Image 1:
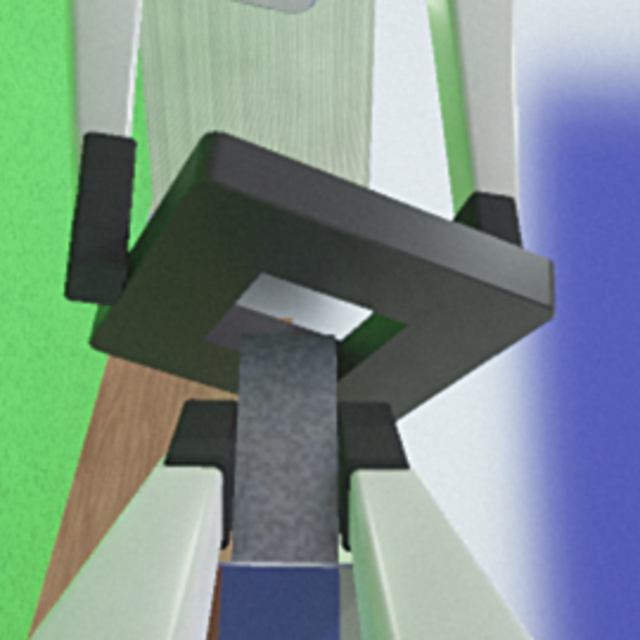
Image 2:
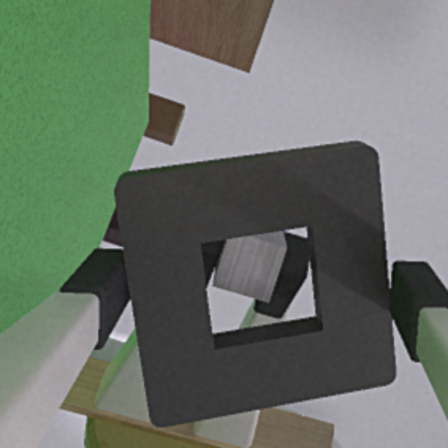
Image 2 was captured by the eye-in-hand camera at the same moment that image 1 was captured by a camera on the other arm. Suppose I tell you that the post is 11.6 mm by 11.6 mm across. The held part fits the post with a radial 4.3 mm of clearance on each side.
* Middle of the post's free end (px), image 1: (288, 355)
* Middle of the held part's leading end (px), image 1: (302, 332)
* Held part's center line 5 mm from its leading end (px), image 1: (306, 299)
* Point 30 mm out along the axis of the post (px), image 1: (290, 170)
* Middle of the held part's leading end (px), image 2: (258, 275)
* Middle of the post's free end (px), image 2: (249, 267)
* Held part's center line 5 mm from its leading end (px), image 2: (262, 284)
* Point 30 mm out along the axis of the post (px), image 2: (250, 326)
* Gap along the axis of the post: 3.4 mm
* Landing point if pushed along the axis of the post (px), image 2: (258, 269)
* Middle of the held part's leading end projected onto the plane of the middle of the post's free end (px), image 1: (302, 355)

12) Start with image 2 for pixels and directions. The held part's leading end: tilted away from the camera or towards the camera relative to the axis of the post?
Towards

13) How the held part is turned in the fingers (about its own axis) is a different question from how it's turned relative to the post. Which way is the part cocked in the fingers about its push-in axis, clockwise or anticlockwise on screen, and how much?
anticlockwise, 9.0°

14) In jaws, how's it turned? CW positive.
-9.0°

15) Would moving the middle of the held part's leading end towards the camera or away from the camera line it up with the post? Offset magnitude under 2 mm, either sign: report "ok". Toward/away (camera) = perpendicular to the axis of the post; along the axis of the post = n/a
ok

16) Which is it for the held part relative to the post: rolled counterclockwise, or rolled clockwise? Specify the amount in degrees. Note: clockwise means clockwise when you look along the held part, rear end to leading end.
Counterclockwise, 24.3°

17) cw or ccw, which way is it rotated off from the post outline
ccw

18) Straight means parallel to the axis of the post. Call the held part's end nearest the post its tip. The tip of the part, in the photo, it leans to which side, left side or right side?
left

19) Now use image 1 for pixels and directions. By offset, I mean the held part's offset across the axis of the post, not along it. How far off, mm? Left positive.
-1.8 mm

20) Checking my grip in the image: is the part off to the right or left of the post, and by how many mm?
Right, 1.8 mm

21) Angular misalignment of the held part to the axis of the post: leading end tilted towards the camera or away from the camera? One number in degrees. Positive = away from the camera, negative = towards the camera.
0.0
